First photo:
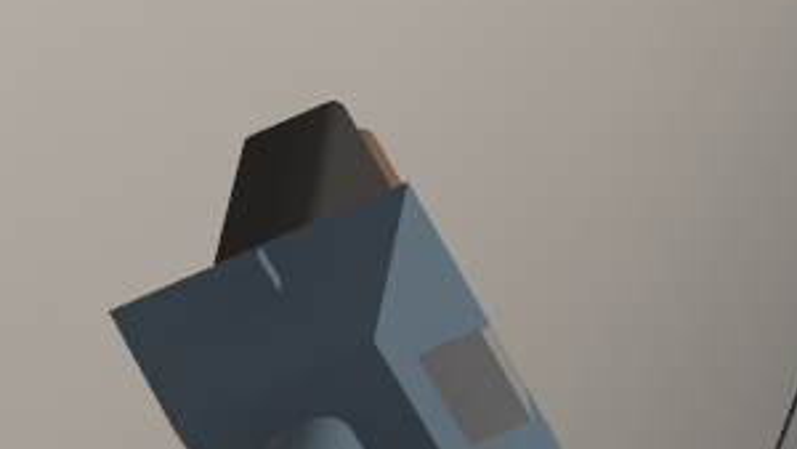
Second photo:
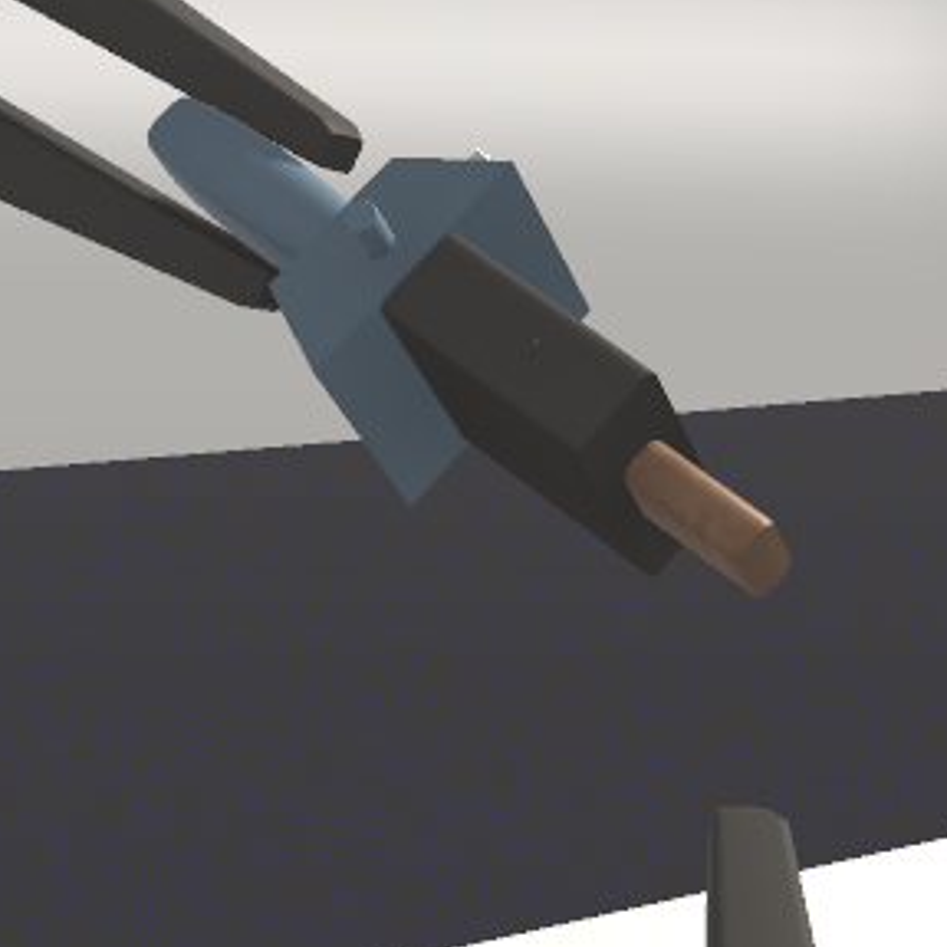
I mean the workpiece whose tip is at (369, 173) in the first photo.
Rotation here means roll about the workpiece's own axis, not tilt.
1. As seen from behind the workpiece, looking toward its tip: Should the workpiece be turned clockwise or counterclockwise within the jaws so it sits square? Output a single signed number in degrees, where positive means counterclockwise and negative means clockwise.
-27
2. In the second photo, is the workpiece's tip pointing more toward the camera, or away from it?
Toward
